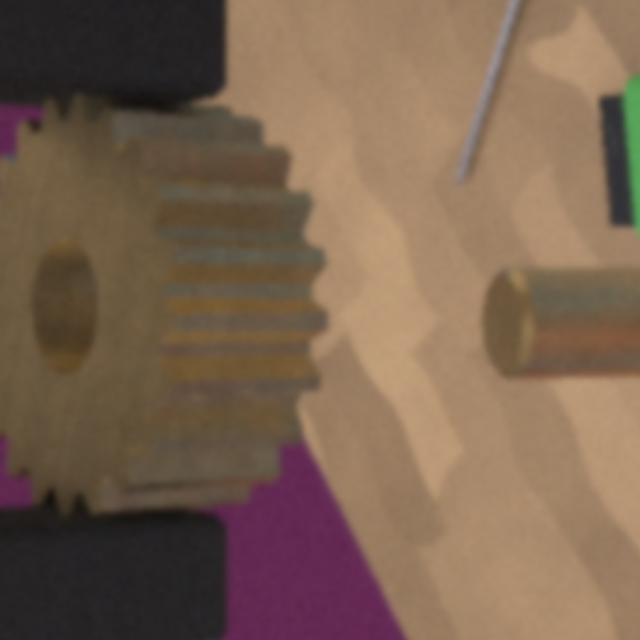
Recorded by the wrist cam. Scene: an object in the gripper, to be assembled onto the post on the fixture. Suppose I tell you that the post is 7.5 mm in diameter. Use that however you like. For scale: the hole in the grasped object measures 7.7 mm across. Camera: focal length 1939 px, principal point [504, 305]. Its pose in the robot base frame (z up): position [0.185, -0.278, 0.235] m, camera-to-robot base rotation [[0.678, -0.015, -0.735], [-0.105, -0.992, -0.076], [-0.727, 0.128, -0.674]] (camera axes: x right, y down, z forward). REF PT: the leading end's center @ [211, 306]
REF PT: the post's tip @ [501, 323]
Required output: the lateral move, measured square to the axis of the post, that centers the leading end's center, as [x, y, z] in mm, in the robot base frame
[-4.7, -1.3, -1.3]

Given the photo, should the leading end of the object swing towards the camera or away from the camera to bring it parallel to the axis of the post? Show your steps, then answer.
If it were straight, the object would be seen about 73° from end-on
It's seen about 57° from end-on
Its tail end leans 73 - 57 = 16° towards the camera, so its leading end points away from the camera
Answer: Towards

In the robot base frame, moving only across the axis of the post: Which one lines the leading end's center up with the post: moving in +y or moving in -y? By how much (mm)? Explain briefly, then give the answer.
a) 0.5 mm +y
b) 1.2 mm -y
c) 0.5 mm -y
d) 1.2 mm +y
Move down in the image ≈ 1.1 mm, along [-0.01, -0.99, 0.13]
Move away from the camera ≈ 4.9 mm, along [-0.95, -0.03, -0.30]
y: 1.1 × -0.99 + 4.9 × -0.03 = -1.2 mm
Answer: b

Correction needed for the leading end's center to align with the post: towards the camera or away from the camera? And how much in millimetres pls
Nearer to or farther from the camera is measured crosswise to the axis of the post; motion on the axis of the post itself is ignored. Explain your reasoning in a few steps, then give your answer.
Leading end at [211, 306], post at [501, 323]
Gap along the axis ≈ 21.4 mm
Pushed straight on, it lands at [533, 306]
Its miss has a component of 32.3 px towards the camera
Scale that way ≈ 6.64 px/mm
Offset = 32.3 / 6.64 = 4.9 mm
Answer: 4.9 mm away

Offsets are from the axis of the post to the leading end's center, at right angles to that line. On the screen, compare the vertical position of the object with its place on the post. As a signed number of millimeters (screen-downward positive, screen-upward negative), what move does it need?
+1.1 mm

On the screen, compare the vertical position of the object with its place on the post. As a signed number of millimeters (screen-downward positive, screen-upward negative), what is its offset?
-1.1 mm

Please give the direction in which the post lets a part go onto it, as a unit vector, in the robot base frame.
[0.30, -0.13, -0.95]

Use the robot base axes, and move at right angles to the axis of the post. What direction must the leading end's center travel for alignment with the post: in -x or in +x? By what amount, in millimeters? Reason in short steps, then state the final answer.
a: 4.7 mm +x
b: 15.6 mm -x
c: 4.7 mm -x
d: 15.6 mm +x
Move down in the image ≈ 1.1 mm, along [-0.01, -0.99, 0.13]
Move away from the camera ≈ 4.9 mm, along [-0.95, -0.03, -0.30]
x: 1.1 × -0.01 + 4.9 × -0.95 = -4.7 mm
Answer: c

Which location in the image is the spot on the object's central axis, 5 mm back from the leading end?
[137, 306]

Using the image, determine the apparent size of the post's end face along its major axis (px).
96

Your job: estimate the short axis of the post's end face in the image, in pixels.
41

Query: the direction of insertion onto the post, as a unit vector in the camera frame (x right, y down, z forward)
[0.90, 0.00, 0.43]

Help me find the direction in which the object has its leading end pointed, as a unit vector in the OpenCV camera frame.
[0.75, 0.00, 0.66]
